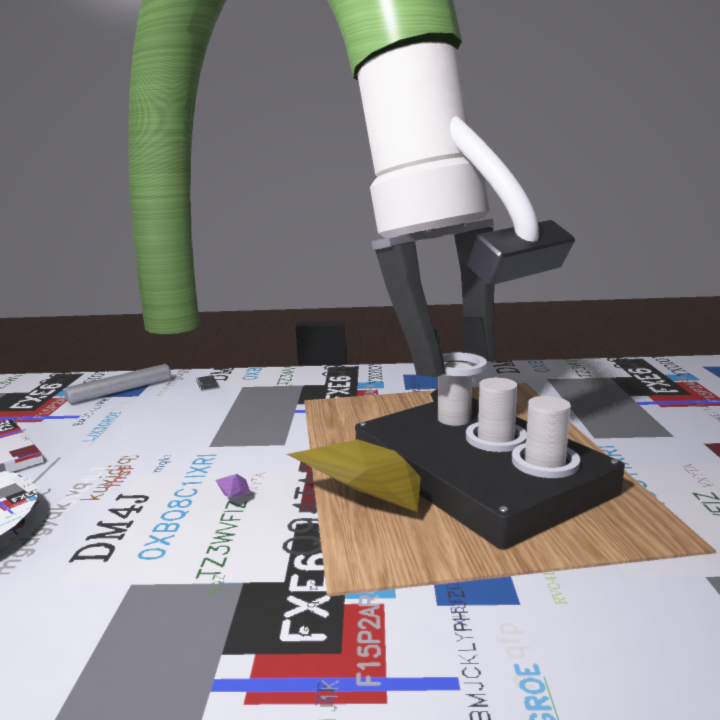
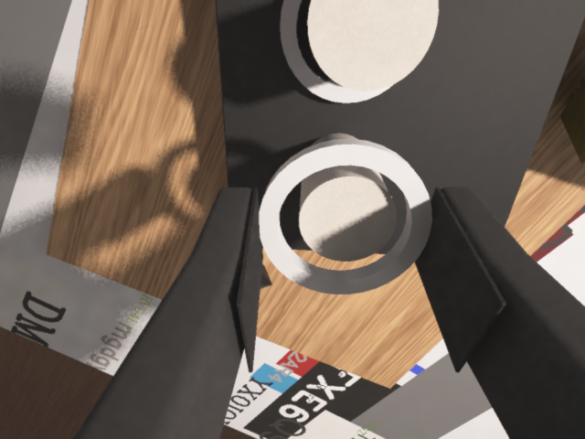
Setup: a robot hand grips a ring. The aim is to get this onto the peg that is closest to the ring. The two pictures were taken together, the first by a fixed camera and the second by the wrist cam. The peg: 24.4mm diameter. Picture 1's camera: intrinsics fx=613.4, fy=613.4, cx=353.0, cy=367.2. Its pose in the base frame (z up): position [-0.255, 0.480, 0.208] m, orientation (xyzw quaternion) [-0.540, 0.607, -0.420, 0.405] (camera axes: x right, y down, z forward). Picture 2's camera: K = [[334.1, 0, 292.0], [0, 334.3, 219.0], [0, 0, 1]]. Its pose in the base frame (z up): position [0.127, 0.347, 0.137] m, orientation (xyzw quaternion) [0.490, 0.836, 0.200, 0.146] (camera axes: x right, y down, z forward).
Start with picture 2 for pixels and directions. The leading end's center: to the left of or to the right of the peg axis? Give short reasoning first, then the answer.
Leading end at [342, 219], peg at [347, 221]
Gap along the axis ≈ 0.2 mm
Pushed straight on, it lands at [341, 218]
Its miss has a component of 4.9 px to the left
Scale that way ≈ 4.03 px/mm
Offset = 4.9 / 4.03 = 1.2 mm
Answer: Left
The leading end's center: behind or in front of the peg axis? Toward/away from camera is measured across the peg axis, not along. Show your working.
Picture 2: leading end at [342, 219], peg at [347, 221]
Picture 1: leading end at [457, 367], peg at [455, 367]
Let g be the gap along the axis, d the offset away from picture 2's camera, and s the offset to the right in picture 2
s ≈ -1.2 mm
In picture 2 it looks -0.9 mm out along the axis: 0.49 g + 0.87 d + 0.01 s = -0.9
In picture 1 it looks 0.3 mm out along the axis: 0.95 g + 0.18 d - 0.27 s = 0.3
Solving: g = 0.2 mm, d = -1.1 mm
Answer: In front
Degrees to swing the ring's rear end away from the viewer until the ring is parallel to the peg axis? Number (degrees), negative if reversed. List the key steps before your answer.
If it were straight, the ring would be seen about 29° from end-on
It's seen about 29° from end-on
Its rear end leans 29 - 29 = 0°
Answer: 0
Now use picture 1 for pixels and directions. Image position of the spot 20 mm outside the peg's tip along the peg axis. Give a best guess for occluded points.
[455, 340]
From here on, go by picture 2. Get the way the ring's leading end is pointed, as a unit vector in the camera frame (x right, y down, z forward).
[0.05, -0.48, 0.88]
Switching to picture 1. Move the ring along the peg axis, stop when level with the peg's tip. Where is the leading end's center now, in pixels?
[457, 367]
